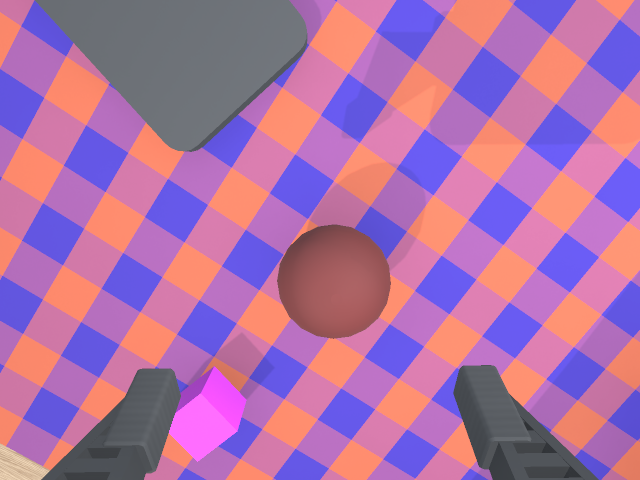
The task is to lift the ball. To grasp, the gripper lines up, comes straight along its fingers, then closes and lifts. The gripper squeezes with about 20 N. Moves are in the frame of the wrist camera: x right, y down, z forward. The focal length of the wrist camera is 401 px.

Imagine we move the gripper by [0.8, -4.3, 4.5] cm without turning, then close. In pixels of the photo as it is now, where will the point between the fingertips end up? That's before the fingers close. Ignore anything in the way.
[341, 215]

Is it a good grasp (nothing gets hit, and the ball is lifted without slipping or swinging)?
No

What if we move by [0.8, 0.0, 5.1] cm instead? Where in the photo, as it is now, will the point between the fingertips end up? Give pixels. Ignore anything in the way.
[339, 332]

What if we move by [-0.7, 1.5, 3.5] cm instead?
[297, 388]

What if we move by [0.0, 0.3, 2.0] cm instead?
[317, 368]

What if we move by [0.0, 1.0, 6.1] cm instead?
[318, 353]

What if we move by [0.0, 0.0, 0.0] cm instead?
[317, 381]

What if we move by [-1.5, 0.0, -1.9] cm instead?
[242, 414]

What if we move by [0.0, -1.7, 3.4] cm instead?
[318, 293]
